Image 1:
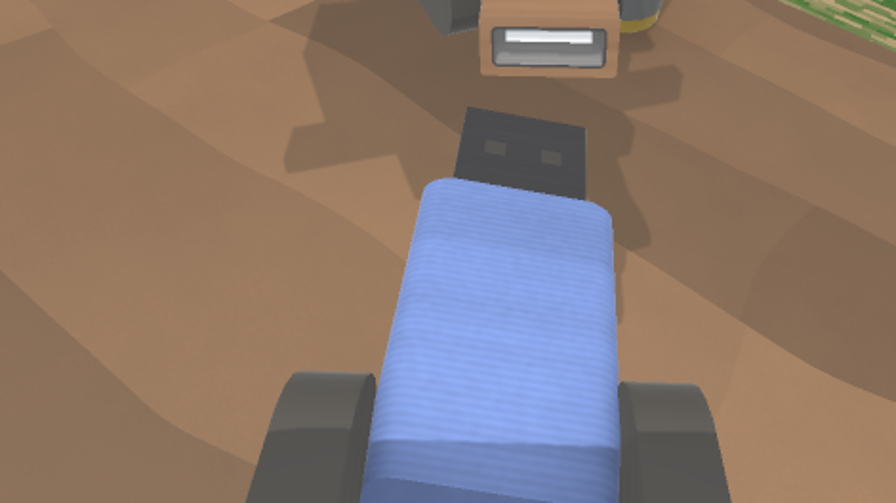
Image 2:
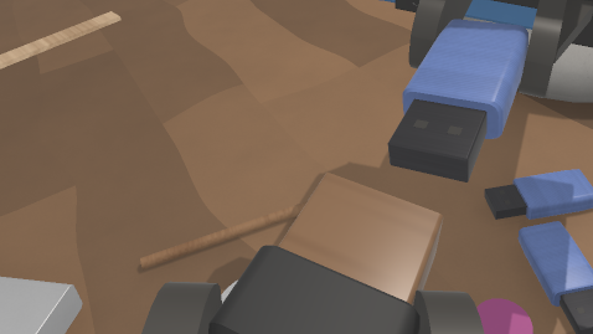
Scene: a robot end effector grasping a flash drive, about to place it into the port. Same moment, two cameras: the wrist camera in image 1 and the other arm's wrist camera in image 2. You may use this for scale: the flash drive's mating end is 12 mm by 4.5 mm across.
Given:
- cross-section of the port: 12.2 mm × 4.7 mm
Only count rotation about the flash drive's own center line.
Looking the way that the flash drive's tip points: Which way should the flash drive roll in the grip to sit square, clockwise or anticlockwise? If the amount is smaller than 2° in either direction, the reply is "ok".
anticlockwise
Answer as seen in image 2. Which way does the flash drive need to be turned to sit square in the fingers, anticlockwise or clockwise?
clockwise
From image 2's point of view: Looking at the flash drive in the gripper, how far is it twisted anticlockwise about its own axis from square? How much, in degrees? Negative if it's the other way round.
7.8
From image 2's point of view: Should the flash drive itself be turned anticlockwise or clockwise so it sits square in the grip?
clockwise
